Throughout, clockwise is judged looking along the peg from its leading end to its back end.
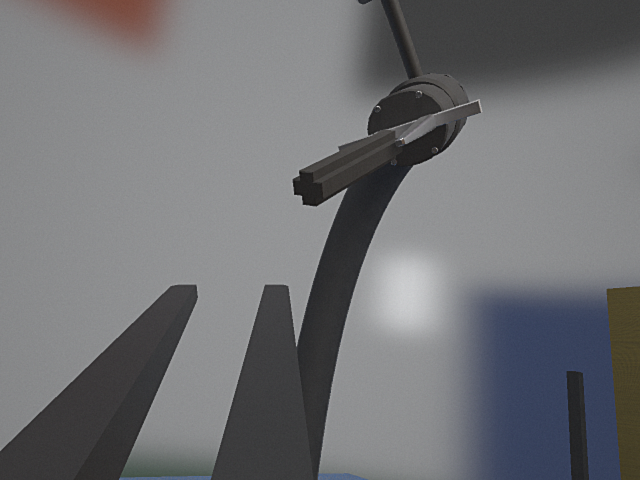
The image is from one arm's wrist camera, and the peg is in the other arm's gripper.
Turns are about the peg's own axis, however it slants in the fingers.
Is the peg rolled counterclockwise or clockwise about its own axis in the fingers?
clockwise
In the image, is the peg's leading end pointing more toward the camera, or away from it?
toward
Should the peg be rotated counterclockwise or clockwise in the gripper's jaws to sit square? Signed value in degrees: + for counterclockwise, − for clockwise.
17
